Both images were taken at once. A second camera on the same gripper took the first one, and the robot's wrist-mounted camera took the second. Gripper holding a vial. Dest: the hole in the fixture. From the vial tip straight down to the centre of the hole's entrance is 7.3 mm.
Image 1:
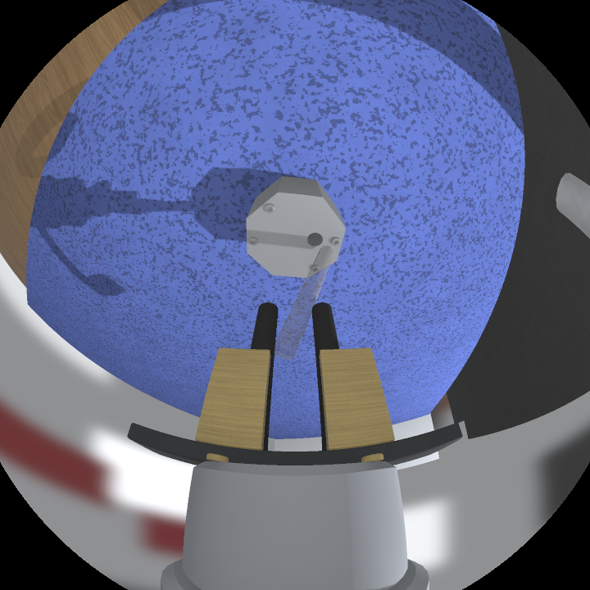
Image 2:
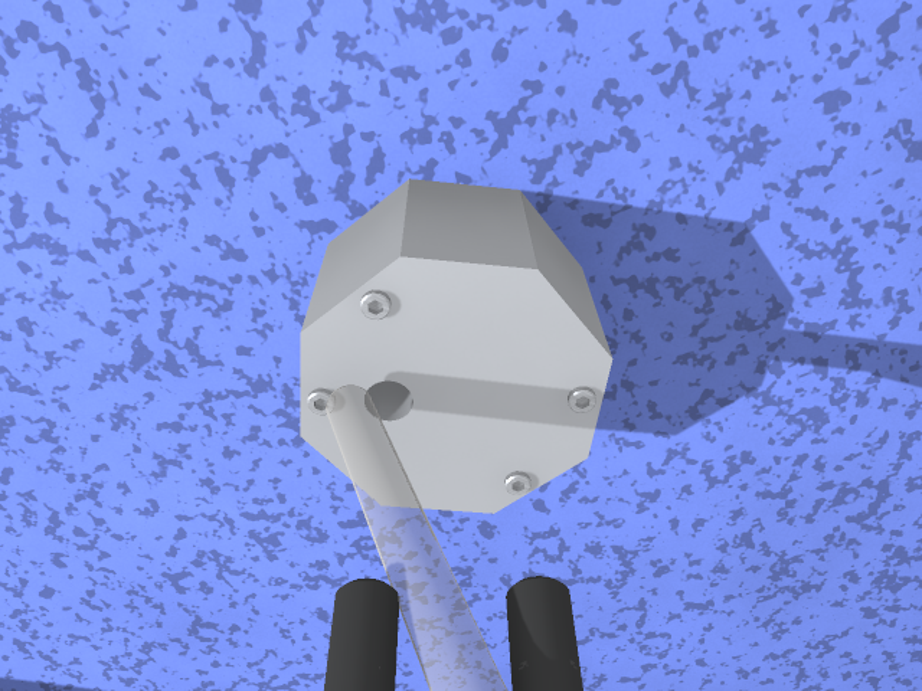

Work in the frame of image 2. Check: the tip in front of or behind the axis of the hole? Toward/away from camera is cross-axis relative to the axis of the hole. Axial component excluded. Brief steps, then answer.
Image 2: tip at (347, 402), hole at (388, 401)
Image 1: tip at (327, 251), hole at (315, 239)
Let g be the gap along the axis, d the offset away from image 2's camera, and s the offset to the right in image 2
s ≈ -8.8 mm
In image 2 it looks 1.2 mm out along the axis: 0.59 g + 0.81 d + 0.03 s = 1.2
In image 1 it looks 9.2 mm out along the axis: 0.51 g - 0.8 d - 0.31 s = 9.2
Solving: g = 7.2 mm, d = -3.5 mm
=> in front
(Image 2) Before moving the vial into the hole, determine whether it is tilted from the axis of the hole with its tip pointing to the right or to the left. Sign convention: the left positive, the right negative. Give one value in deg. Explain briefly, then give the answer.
Tip at (347, 402)
50 mm back along its center line: (418, 570)
If it were straight, that would be at (314, 585)
The difference has a component of 100.8 px to the right
At about 6.18 px/mm, that's 100.8 / 6.18 = 16.3 mm
Its tail end leans asin(16.3 / 50) = 19° that way, so its tip points to the left
=> 19
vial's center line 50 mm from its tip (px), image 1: (305, 301)
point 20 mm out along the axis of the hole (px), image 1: (317, 255)
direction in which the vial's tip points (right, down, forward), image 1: [0.33, -0.67, 0.67]
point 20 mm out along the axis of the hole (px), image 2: (382, 458)
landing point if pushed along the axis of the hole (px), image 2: (351, 383)
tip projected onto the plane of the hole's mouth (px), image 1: (325, 245)
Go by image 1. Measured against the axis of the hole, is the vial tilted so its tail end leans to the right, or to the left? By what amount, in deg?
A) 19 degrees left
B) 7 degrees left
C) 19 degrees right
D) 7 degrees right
A
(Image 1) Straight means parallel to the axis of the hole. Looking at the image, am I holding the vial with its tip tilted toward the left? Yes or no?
No
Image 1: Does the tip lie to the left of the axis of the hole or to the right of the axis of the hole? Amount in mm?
right, 6.7 mm
